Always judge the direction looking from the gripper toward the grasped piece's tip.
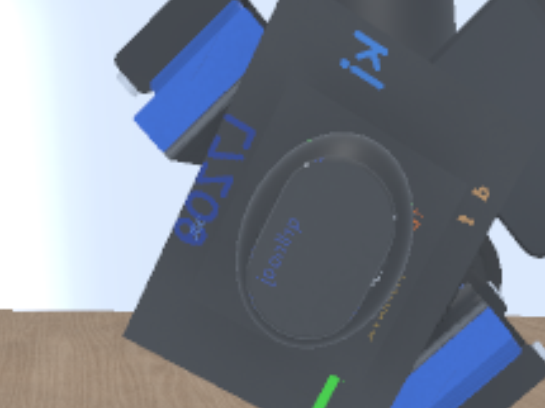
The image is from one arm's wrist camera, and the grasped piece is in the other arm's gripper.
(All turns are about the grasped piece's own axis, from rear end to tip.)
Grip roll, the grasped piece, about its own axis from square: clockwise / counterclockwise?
Clockwise
